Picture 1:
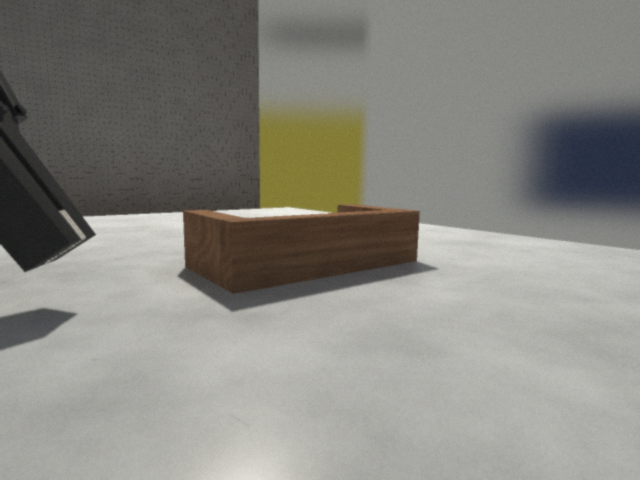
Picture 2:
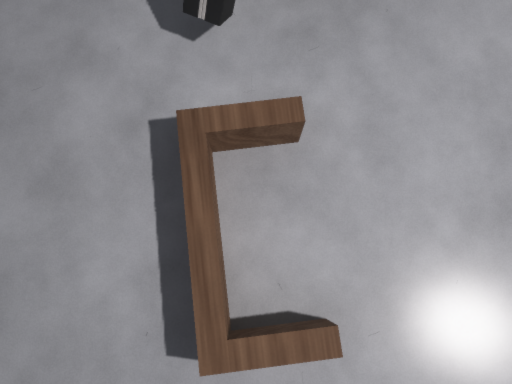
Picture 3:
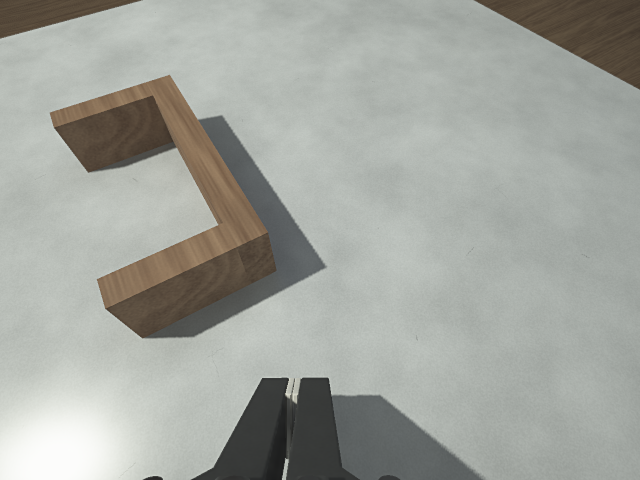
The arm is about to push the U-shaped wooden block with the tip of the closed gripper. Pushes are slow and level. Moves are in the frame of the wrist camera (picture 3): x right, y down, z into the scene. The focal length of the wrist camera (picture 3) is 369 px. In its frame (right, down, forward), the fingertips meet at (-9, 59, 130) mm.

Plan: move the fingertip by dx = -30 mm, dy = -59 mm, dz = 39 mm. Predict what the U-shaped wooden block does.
It slides along with almost no turn.
